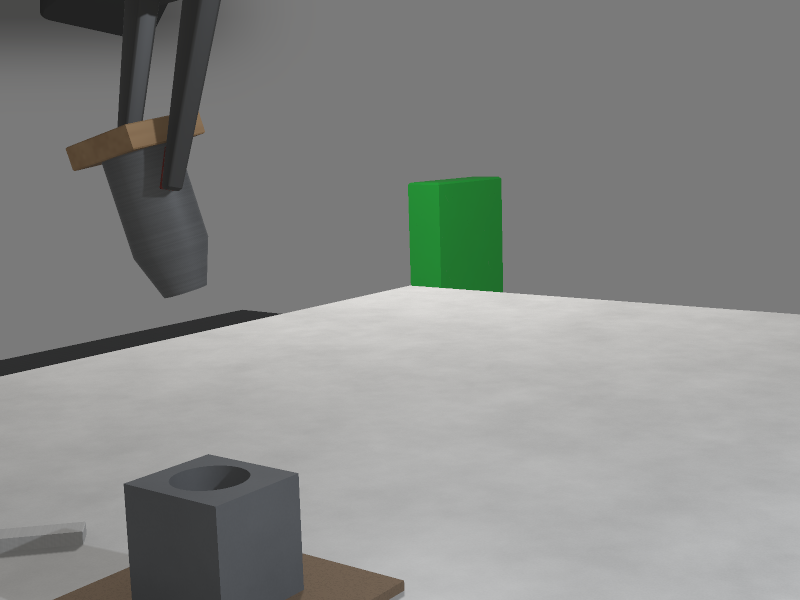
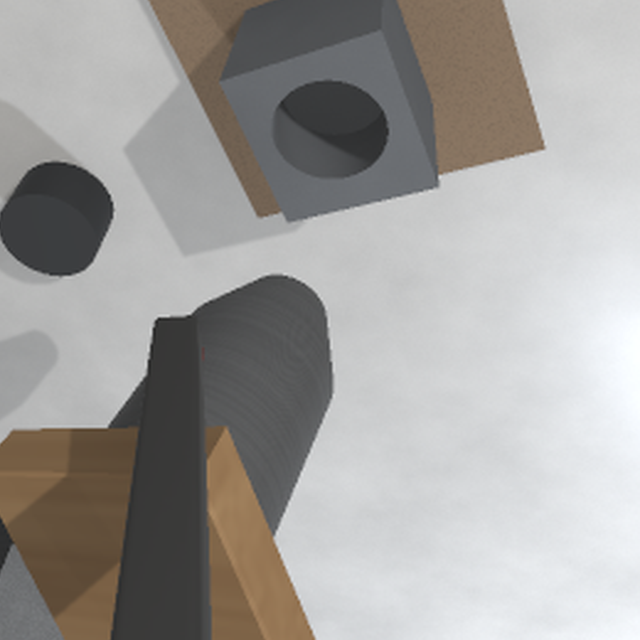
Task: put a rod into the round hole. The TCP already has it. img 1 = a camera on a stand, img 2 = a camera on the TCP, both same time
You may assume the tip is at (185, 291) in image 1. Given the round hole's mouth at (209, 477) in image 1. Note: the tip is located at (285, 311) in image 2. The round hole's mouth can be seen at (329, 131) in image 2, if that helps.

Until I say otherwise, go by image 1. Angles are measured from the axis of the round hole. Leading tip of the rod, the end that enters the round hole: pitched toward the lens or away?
Toward the lens
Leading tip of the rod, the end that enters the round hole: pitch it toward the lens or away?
Away
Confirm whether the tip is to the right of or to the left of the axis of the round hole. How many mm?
5.2 mm left
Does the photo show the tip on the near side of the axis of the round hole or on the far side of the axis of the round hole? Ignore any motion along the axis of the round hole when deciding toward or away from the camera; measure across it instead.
far side
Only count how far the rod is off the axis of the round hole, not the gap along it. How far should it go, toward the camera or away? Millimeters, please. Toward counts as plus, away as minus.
+2.1 mm
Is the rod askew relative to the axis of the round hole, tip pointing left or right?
right
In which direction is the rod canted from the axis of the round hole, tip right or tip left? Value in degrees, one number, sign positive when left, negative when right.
-14
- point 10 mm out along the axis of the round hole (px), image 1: (208, 454)
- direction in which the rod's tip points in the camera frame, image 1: [0.28, 0.95, 0.14]
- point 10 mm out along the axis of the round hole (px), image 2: (326, 150)
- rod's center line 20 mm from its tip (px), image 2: (251, 371)
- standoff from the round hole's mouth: 78.0 mm
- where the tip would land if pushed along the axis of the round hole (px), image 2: (315, 119)
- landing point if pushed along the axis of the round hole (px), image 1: (196, 477)
